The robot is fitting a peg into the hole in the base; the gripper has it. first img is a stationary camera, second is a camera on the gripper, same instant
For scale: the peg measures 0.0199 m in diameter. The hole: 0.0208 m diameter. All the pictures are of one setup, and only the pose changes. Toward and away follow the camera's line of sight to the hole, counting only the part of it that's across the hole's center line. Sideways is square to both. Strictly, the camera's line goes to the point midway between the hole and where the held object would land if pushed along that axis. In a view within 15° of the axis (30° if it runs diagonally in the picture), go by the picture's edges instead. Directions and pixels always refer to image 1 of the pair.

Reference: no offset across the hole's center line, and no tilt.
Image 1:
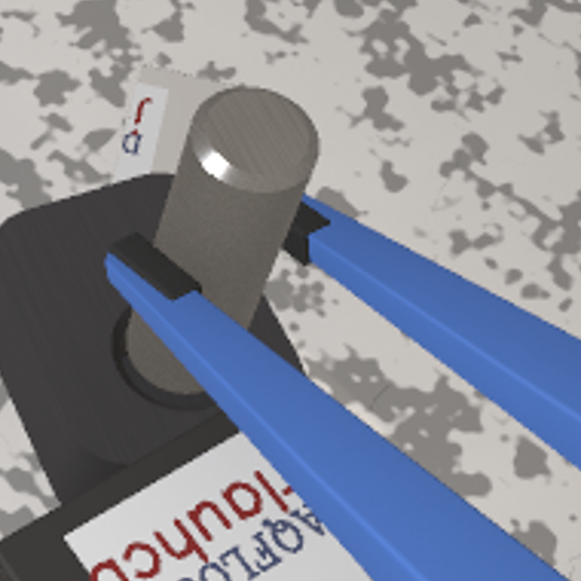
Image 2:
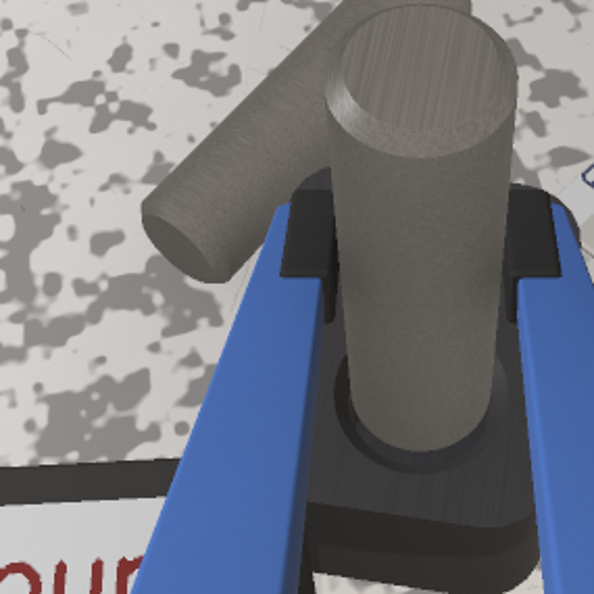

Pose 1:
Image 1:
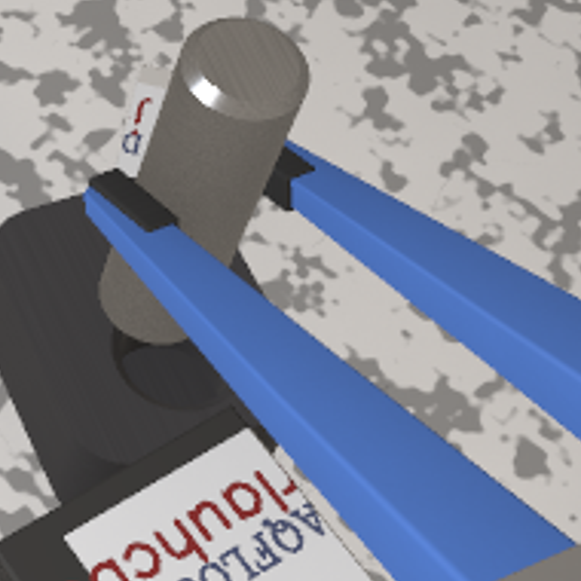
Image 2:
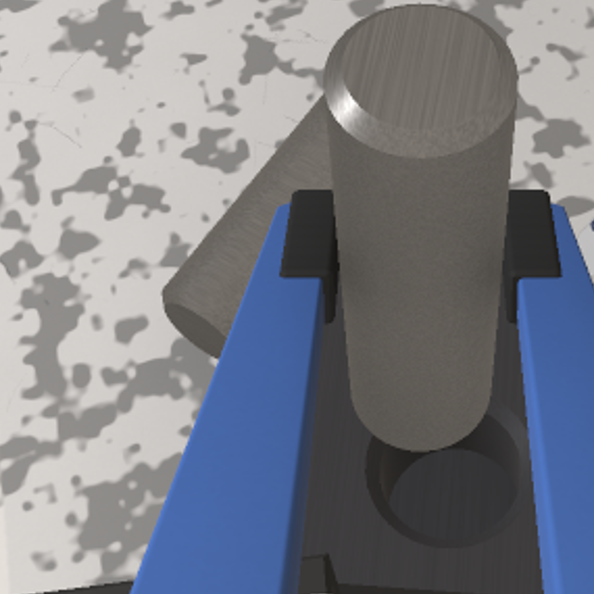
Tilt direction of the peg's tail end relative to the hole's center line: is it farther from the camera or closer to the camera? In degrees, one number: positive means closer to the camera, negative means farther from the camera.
-2

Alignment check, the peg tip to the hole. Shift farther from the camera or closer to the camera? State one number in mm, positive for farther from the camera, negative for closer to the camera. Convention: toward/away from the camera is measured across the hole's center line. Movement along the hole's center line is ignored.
-1.8
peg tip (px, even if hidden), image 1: (151, 301)

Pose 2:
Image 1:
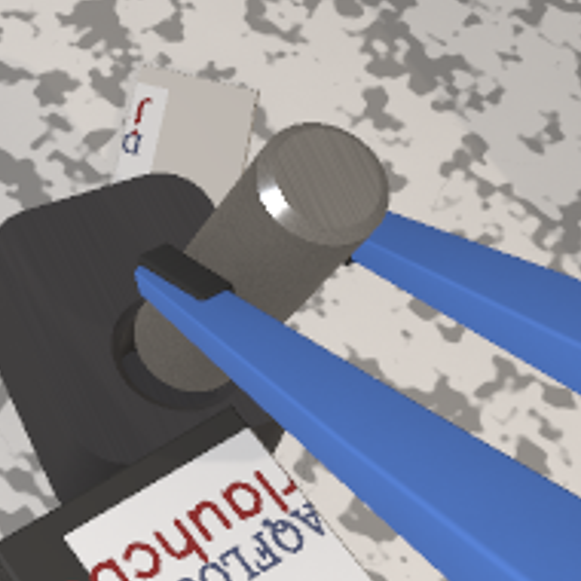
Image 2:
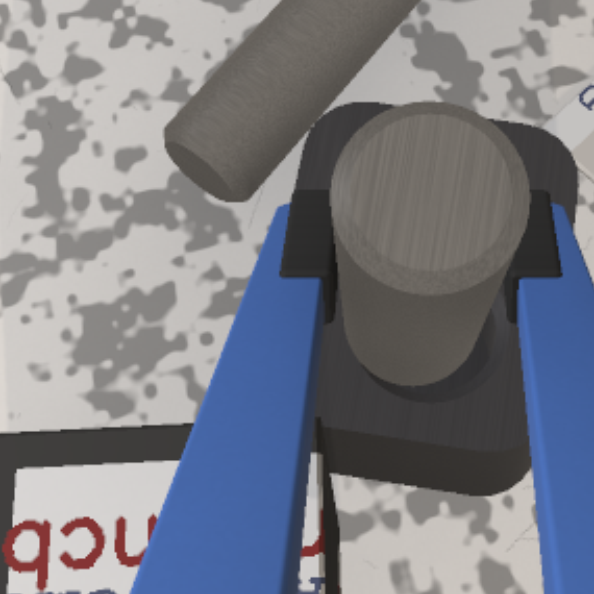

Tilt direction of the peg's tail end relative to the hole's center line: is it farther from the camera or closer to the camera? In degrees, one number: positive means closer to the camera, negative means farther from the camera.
5

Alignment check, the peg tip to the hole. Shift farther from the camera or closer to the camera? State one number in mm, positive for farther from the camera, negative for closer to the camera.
4.4
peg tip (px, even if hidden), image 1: (185, 342)
